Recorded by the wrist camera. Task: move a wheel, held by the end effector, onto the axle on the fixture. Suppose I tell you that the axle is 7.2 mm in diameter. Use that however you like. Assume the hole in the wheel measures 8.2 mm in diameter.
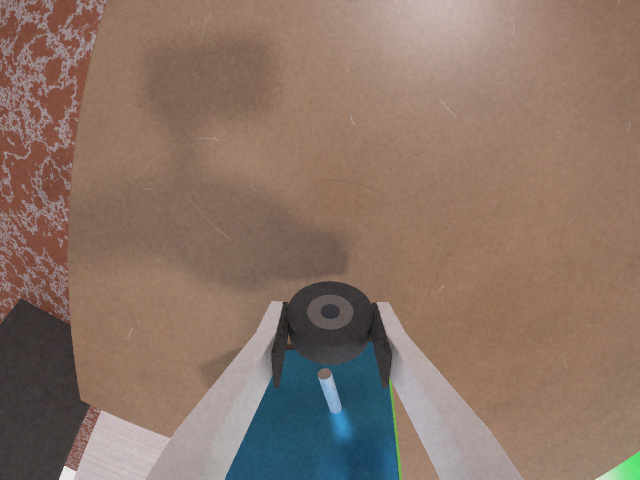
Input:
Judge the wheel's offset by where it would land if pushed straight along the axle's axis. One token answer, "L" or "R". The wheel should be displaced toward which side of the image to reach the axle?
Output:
L

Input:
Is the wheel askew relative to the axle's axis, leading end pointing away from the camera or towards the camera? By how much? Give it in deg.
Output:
7° away

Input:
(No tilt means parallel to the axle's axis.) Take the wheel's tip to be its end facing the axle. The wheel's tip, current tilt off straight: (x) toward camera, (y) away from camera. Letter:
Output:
y

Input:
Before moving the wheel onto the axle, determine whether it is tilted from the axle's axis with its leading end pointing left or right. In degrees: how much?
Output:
10° left

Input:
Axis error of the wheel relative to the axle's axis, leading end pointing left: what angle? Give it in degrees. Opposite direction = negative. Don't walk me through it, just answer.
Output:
10

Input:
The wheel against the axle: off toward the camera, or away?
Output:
toward the camera

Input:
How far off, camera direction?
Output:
1.7 mm too close to the camera.

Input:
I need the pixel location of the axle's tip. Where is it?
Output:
(324, 373)

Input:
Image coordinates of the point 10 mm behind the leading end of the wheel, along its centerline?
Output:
(330, 317)

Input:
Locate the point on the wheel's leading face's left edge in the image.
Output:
(289, 338)

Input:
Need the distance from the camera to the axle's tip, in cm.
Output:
18.5 cm

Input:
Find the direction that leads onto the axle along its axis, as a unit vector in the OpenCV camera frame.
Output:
[0.19, 0.82, 0.53]

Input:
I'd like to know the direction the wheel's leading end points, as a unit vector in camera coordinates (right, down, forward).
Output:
[0.00, 0.79, 0.61]

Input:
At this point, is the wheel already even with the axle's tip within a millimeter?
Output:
no

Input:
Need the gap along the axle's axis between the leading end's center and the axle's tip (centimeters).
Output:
3.13

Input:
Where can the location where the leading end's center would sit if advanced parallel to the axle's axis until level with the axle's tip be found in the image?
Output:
(340, 372)
